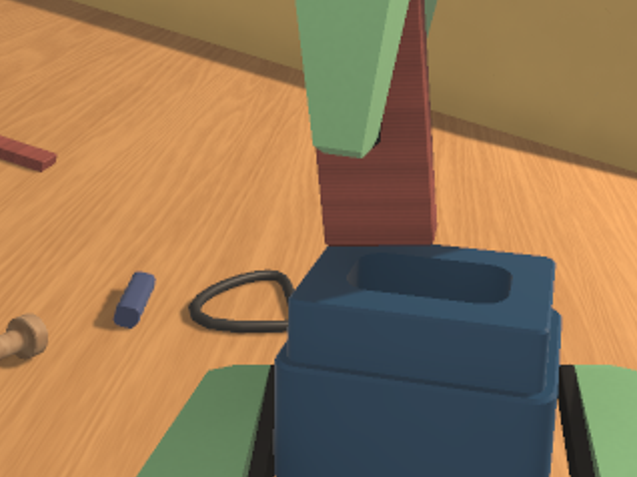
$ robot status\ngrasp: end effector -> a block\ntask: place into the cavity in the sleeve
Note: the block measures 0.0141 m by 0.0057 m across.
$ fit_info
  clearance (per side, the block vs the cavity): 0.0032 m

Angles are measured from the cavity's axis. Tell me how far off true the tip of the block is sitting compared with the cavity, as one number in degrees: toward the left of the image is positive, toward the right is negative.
-6.1°
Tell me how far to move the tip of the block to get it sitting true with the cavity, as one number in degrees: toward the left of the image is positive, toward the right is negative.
6.1°
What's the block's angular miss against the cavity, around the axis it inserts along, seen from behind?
3.2 degrees counterclockwise
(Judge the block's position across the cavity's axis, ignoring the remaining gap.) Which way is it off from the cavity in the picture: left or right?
Left
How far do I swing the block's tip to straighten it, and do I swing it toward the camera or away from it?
3.5°, toward the camera
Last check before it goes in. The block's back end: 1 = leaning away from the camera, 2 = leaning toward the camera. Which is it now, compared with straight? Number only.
2
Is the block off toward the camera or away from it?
away
